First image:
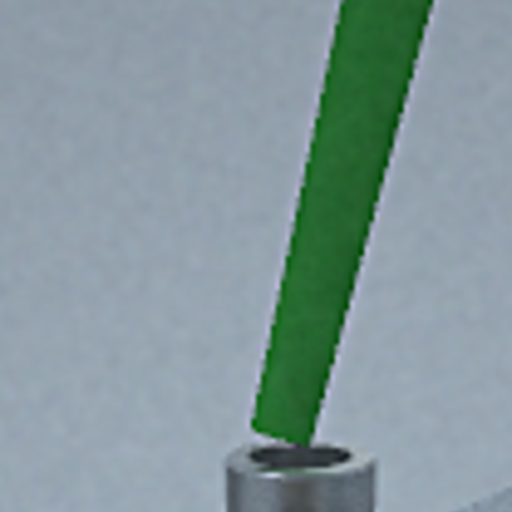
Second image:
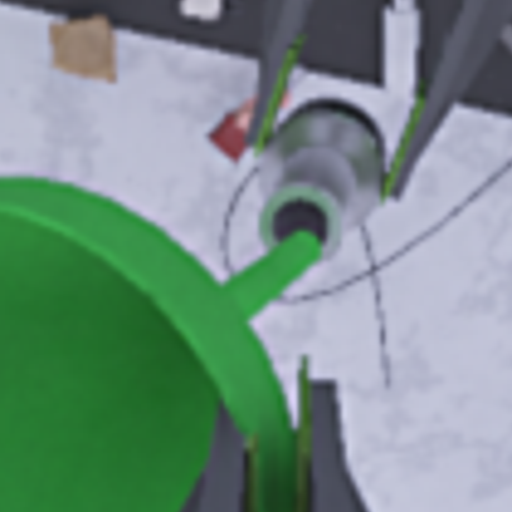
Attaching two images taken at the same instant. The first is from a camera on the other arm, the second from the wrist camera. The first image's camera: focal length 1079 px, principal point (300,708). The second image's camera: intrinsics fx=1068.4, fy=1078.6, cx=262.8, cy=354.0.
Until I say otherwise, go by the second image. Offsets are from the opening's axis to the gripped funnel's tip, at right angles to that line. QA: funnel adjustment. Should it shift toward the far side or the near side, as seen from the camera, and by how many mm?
Near side, 3.2 mm

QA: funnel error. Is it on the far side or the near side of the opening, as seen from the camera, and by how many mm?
Far side, 3.2 mm

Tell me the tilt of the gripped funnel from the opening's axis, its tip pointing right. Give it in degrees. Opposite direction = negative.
14

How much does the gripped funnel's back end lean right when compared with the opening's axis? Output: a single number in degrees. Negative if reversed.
-14

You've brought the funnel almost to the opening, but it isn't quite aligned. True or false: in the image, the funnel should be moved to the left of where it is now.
True

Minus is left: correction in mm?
-2.1 mm
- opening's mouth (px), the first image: (300,456)
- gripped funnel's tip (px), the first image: (280,435)
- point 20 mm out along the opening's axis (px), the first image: (300,247)
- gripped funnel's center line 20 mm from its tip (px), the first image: (329,236)
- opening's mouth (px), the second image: (300,227)
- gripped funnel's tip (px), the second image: (304,249)
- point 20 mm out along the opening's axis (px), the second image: (286,262)
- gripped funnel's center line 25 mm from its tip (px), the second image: (248,292)
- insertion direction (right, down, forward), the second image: [0.15, -0.39, 0.91]
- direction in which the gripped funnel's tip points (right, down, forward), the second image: [0.40, -0.36, 0.84]
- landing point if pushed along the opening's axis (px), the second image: (305,247)
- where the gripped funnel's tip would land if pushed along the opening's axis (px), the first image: (280,448)
